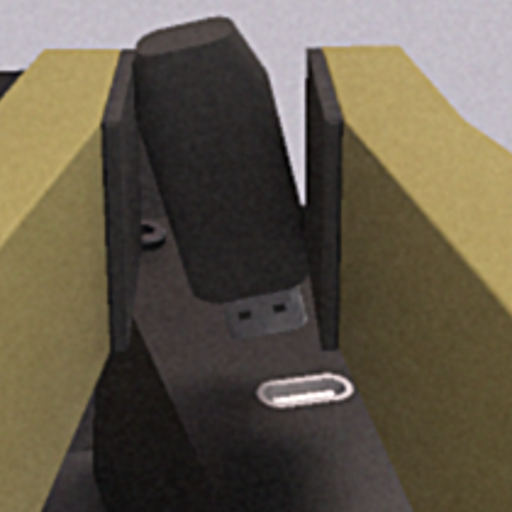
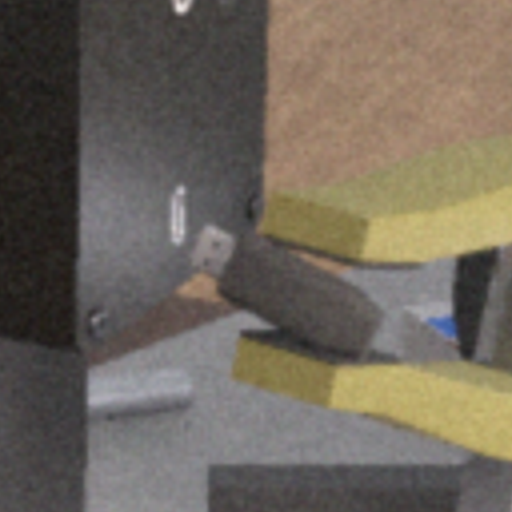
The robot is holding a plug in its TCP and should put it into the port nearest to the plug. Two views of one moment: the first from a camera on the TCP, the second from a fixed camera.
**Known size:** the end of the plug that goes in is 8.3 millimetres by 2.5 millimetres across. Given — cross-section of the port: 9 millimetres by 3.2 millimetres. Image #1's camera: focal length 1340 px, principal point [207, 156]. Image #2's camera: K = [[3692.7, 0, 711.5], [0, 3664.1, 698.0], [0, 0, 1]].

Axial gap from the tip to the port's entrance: 5.5 mm
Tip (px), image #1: [268, 328]
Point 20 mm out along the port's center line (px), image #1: [323, 221]
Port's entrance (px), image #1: [304, 390]
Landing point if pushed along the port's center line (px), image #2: [168, 239]
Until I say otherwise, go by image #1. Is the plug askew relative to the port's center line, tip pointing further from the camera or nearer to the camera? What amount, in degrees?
Further, 8.8 deg
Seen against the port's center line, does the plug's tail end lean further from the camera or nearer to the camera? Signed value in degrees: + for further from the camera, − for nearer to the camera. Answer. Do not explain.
-8.8
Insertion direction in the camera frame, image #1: [-0.06, 0.90, 0.43]
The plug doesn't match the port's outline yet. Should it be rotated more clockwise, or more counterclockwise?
It should be rotated more counterclockwise.
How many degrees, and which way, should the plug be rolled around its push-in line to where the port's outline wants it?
16.8° counterclockwise.
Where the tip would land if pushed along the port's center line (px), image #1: [264, 371]
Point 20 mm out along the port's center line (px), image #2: [283, 235]
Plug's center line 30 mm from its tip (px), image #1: [198, 84]
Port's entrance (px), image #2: [178, 215]
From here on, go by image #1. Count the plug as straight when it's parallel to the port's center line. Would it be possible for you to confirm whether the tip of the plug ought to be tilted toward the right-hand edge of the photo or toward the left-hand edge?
It ought to be tilted toward the left-hand edge.
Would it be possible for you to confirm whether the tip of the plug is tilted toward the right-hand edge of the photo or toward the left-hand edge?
It is tilted toward the right-hand edge.
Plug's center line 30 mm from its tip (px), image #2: [346, 322]
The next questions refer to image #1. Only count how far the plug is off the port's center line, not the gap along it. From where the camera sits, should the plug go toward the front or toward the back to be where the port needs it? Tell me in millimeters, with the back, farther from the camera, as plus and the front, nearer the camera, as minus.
-2.6 mm
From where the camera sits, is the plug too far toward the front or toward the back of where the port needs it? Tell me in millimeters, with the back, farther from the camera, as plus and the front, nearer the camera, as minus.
+2.6 mm
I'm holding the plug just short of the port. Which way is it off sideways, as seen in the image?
Left.
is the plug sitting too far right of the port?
no
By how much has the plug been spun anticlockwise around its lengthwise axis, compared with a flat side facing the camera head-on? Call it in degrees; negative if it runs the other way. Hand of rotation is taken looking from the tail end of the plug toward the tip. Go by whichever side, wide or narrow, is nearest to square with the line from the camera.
-7.3
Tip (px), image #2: [197, 244]
